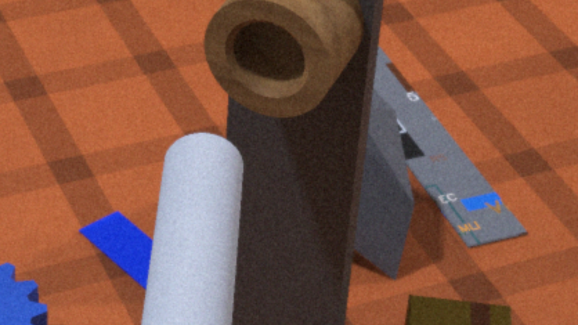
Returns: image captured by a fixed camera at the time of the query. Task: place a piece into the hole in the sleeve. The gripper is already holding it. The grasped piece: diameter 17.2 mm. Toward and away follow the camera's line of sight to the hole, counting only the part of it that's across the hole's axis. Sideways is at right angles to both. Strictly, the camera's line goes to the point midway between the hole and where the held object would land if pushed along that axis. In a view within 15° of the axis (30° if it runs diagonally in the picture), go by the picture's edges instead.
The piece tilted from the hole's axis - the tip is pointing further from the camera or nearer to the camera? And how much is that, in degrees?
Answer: 11 deg further
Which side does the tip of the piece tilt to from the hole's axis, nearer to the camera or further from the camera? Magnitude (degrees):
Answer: 11 deg further
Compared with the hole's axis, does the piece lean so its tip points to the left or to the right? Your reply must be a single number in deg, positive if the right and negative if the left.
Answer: -18
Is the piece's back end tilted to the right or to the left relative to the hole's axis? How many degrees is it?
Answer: 18 deg right
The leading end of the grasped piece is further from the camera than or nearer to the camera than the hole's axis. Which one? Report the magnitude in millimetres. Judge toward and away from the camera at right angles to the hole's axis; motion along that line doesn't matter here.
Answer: 1.9 mm nearer
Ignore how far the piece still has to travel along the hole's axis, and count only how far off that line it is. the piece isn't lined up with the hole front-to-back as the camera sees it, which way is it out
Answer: forward, toward the camera
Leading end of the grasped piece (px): x=203, y=165
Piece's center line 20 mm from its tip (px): x=197, y=223
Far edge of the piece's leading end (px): x=185, y=192
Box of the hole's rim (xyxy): [230, 25, 302, 92]
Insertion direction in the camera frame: [0.42, -0.52, 0.75]
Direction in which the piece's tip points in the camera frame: [0.07, -0.56, 0.83]
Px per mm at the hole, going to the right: 4.2
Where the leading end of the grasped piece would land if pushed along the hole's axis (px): x=281, y=62
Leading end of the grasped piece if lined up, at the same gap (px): x=188, y=161
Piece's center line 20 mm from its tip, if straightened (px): x=163, y=218
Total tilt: 21 deg
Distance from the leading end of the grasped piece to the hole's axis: 3.7 mm
